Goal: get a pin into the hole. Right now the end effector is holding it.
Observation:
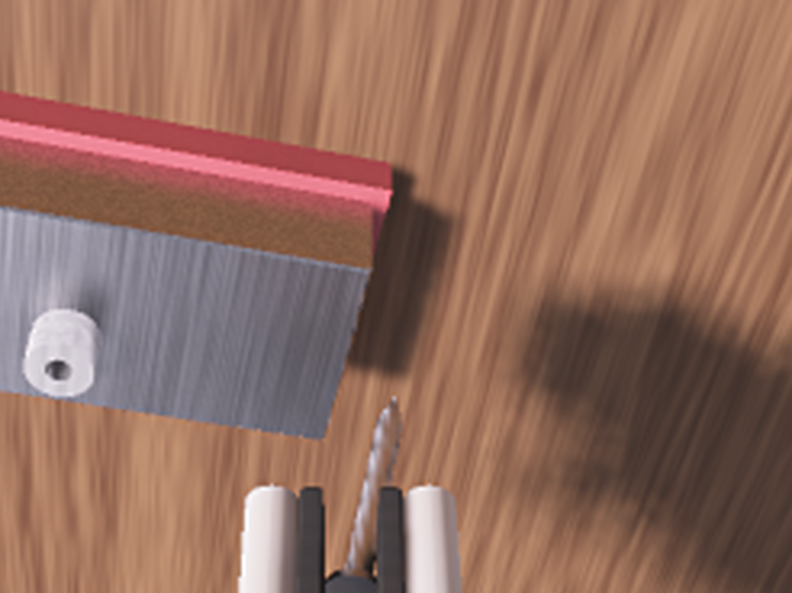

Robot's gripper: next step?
Swing the pin's back end 9.1 degrees right, pivoting on its leading end. Shift the pin 41.8 mm left and 7.0 mm to the far side. Then push it straight in.
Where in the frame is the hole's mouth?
(58, 370)
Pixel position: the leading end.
(395, 398)
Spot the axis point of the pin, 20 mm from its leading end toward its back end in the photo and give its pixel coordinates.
(370, 516)
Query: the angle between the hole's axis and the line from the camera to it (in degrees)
42.1
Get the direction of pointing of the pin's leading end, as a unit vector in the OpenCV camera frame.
[0.16, -0.66, 0.73]
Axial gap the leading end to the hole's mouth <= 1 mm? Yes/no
No
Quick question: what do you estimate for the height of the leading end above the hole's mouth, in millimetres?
6.7
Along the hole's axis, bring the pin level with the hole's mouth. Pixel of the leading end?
(393, 362)
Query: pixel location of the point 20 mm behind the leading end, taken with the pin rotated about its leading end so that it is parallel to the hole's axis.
(399, 518)
